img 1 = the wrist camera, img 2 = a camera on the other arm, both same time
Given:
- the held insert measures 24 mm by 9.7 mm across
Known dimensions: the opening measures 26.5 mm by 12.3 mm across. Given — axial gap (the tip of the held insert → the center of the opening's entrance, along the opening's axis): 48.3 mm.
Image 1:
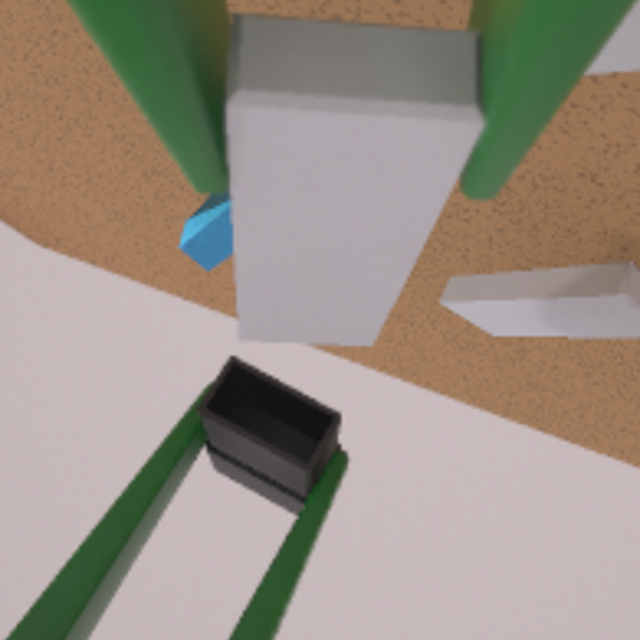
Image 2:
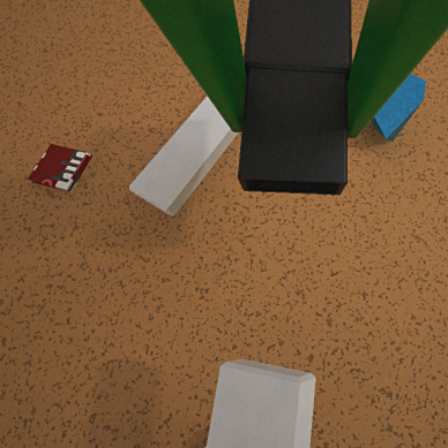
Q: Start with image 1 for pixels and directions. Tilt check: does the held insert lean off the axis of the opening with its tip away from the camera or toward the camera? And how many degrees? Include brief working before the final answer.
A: If it were straight, the held insert would be seen about 20° from end-on
It's seen about 16° from end-on
Its rear end leans 20 - 16 = 4° toward the camera, so its tip points away from the camera
Final answer: Away, 4°

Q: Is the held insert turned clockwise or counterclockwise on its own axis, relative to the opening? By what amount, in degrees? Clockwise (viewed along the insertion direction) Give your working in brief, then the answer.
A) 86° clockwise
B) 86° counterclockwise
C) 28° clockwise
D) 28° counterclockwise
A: Across its tip, its midline runs from [246, 316] to [366, 322]
Matched to the opening, that would run from [254, 290] to [359, 348]
So it's rolled about 28° counterclockwise
Final answer: D

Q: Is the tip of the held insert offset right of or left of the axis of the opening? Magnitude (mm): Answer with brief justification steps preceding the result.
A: Tip at [306, 319], opening at [269, 412]
Gap along the axis ≈ 48.3 mm
Pushed straight in, it lands at [304, 391]
Its miss has a component of 35.5 px right
Scale that way ≈ 4.42 px/mm
Offset = 35.5 / 4.42 = 8.0 mm
Final answer: Right, 8.0 mm

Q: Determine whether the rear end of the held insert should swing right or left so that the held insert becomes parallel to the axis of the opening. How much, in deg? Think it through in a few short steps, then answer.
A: Tip at [306, 319]
50 mm back along its center line: [327, 220]
If it were straight, that would be at [310, 191]
The difference has a component of 15.4 px right
At about 7.53 px/mm, that's 15.4 / 7.53 = 2.0 mm
Its rear end leans asin(2.0 / 50) = 2° that way, so its tip points left
Final answer: Left, 2°

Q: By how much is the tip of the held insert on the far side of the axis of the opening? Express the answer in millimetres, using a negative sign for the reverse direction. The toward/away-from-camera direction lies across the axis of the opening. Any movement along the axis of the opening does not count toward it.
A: +4.6

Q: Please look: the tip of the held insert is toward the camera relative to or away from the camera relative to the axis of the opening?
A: Away
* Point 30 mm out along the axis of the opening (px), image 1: [266, 374]
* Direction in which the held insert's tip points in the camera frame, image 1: [-0.12, 0.28, 0.95]
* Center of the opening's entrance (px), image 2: [292, 186]
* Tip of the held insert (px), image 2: [268, 367]
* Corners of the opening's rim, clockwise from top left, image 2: [243, 178], [341, 183], [335, 193], [248, 190]
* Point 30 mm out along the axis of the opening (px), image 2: [287, 297]
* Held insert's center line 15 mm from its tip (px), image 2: [259, 433]
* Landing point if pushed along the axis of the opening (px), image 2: [278, 193]
